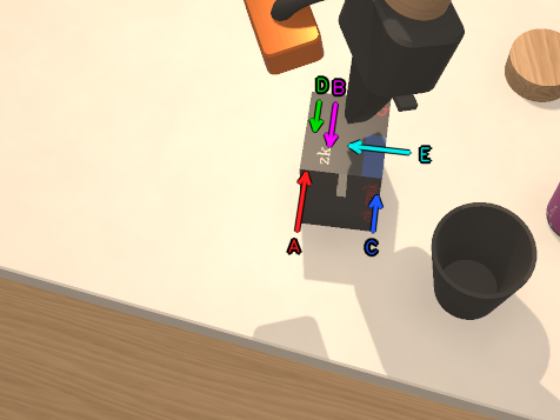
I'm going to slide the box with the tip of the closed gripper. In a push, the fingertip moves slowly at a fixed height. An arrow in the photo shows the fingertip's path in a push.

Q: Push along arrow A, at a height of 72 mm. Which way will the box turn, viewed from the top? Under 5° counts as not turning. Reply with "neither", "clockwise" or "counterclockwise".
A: clockwise
